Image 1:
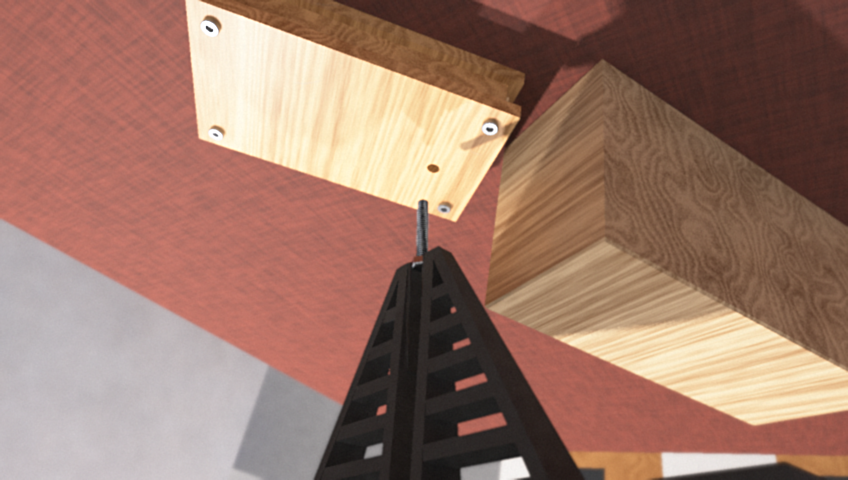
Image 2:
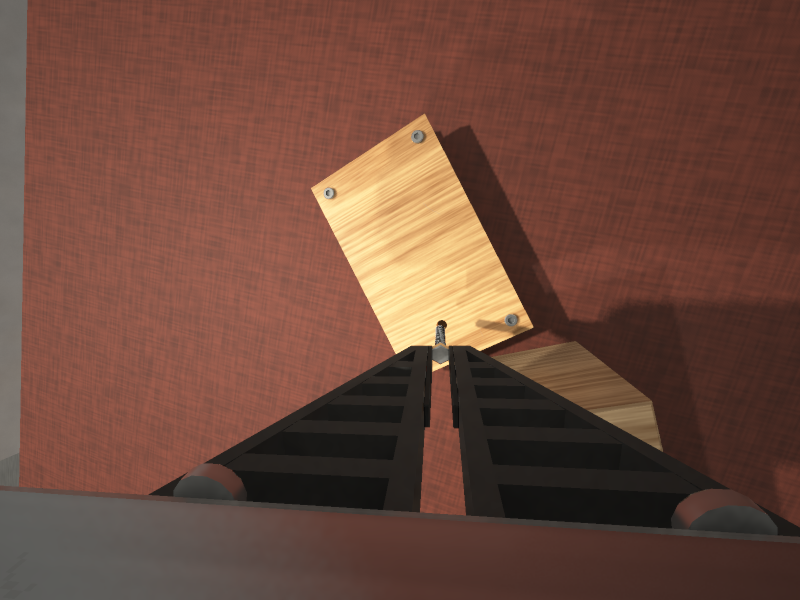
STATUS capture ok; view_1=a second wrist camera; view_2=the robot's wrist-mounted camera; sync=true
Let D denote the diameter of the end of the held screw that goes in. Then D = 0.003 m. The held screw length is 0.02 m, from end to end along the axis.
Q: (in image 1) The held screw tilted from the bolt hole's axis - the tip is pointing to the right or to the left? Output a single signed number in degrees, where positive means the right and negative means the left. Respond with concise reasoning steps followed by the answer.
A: Tip at (423, 202)
20 mm back along its center line: (421, 267)
If it were straight, that would be at (408, 265)
The difference has a component of 13.3 px to the right
At about 4.1 px/mm, that's 13.3 / 4.1 = 3.2 mm
Its rear end leans asin(3.2 / 20) = 9° that way, so its tip points to the left
Answer: -9
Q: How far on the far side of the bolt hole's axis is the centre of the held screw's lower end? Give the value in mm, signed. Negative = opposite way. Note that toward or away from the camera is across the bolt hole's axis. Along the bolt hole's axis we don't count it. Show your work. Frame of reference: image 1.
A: Image 1: tip at (423, 202), bolt hole at (433, 168)
Image 2: tip at (440, 329), bolt hole at (441, 325)
Let g be the gap along the axis, d the offset away from image 1's camera, and s the offset to the right in image 1
s ≈ -0.7 mm
In image 1 it looks 9.2 mm out along the axis: 0.75 g + 0.66 d = 9.2
In image 2 it looks 1.3 mm out along the axis: 0.21 g + 0.85 d + 0.48 s = 1.3
Solving: g = 13.5 mm, d = -1.4 mm
Answer: -1.4
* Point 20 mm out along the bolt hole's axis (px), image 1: (420, 225)
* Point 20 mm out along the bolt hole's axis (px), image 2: (435, 338)
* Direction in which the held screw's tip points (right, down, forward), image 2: [0.11, -0.24, 0.96]
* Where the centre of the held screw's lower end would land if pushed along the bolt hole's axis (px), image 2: (443, 321)
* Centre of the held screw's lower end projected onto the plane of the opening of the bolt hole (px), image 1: (431, 164)
